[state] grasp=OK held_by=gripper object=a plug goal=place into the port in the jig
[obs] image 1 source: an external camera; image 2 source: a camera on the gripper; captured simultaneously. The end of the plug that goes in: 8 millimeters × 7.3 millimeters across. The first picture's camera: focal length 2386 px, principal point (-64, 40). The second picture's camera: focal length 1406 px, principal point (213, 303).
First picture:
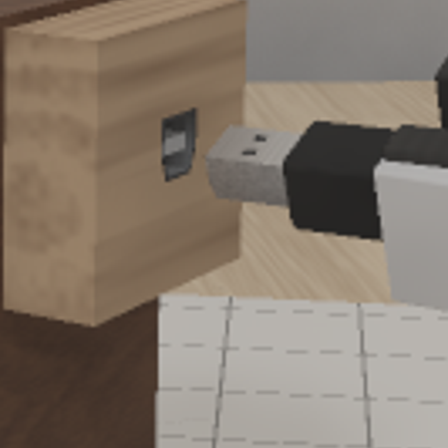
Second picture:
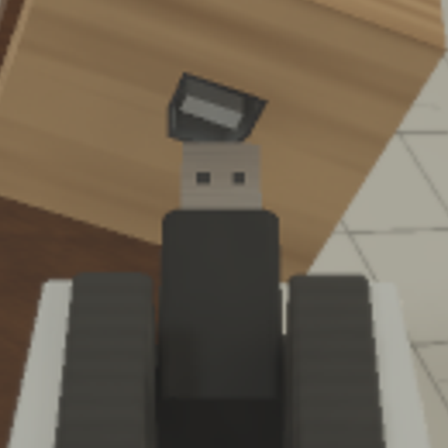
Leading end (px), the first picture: (220, 163)
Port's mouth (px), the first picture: (178, 145)
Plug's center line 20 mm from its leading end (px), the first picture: (359, 181)
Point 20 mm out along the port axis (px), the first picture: (314, 165)
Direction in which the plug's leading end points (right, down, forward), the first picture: [-0.84, -0.09, 0.53]
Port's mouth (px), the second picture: (211, 116)
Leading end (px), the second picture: (221, 169)
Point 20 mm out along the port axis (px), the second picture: (202, 245)
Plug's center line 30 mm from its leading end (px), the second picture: (220, 384)
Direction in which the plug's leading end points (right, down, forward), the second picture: [0.01, -0.72, 0.70]
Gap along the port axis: 5 mm
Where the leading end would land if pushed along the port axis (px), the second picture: (222, 138)
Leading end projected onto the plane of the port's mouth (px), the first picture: (186, 158)
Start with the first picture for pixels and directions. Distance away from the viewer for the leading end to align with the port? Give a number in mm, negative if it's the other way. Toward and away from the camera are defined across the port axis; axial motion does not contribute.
-3
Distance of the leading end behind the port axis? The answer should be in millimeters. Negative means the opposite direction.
3
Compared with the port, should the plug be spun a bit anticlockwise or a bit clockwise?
clockwise
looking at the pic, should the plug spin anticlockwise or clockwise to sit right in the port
clockwise
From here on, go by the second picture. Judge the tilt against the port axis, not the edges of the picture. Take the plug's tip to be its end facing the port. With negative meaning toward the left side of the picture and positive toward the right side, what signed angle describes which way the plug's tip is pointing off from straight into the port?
-2°
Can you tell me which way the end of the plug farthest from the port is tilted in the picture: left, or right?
Right
